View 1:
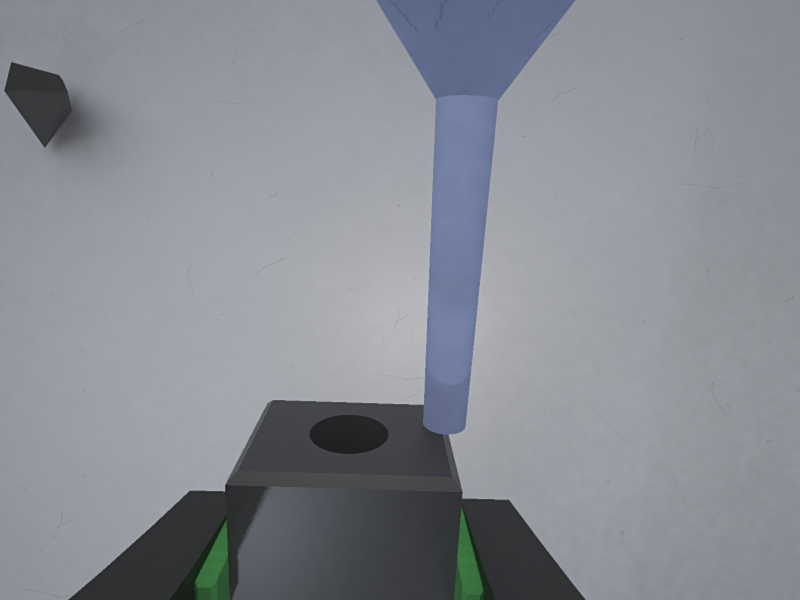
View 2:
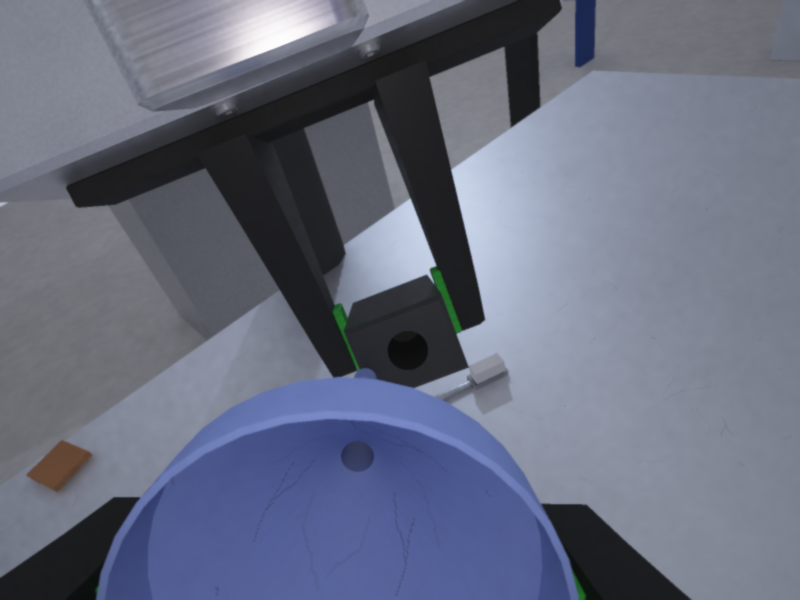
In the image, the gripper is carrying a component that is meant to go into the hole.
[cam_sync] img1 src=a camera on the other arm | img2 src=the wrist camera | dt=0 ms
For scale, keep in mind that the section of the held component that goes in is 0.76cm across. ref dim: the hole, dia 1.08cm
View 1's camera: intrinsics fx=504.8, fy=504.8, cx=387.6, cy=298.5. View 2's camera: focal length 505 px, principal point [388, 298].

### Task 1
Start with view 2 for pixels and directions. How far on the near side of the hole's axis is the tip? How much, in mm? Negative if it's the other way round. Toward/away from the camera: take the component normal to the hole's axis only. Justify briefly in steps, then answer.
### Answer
View 2: tip at [365, 379], hole at [407, 350]
View 1: tip at [444, 424], hole at [349, 432]
Let g be the gap along the axis, d the offset away from view 2's camera, and s the offset to the right in view 2
s ≈ -11.5 mm
In view 2 it looks 5.3 mm out along the axis: 0.27 g + 0.95 d + 0.15 s = 5.3
In view 1 it looks 1.3 mm out along the axis: 0.88 g + 0.44 d + 0.19 s = 1.3
Solving: g = 0.3 mm, d = 7.3 mm
Answer: -7.3
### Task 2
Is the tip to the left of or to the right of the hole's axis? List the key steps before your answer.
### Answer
Tip at [365, 379], hole at [407, 350]
Gap along the axis ≈ 0.1 mm
Pushed straight in, it lands at [365, 378]
Its miss has a component of 43.4 px left
Scale that way ≈ 3.78 px/mm
Offset = 43.4 / 3.78 = 11.5 mm
Answer: Left
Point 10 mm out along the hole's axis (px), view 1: [350, 363]
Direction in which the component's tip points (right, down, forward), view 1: [-0.04, 0.97, 0.23]
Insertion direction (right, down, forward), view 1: [-0.04, 0.97, 0.23]
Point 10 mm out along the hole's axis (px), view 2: [409, 361]
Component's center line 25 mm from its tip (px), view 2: [361, 416]
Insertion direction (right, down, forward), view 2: [-0.01, -0.17, 0.99]
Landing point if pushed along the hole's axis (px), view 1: [444, 424]
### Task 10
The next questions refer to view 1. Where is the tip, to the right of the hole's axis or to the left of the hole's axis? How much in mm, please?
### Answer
13.1 mm right
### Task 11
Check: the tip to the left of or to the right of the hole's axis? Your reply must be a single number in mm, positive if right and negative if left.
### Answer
13.1
